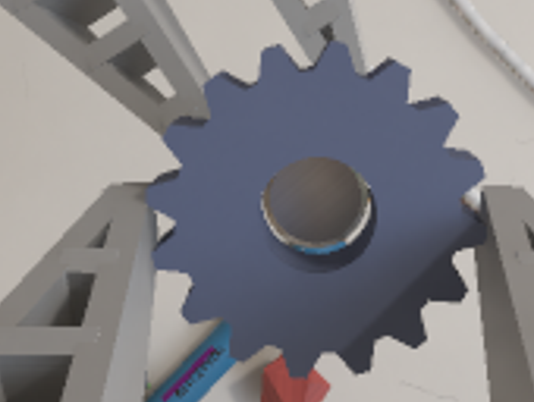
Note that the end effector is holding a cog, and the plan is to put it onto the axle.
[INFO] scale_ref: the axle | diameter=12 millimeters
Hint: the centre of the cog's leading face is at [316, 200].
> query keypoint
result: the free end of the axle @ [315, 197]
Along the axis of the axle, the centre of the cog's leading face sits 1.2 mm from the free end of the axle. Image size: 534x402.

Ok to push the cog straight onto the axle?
Yes. It's lined up and straight, so guide it straight on.
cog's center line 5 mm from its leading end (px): [317, 208]
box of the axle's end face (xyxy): [269, 152, 361, 242]
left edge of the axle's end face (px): [269, 198]
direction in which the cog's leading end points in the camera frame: [-0.03, -0.19, 0.98]
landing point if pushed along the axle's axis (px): [316, 198]
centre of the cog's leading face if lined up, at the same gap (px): [315, 199]
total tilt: 0°
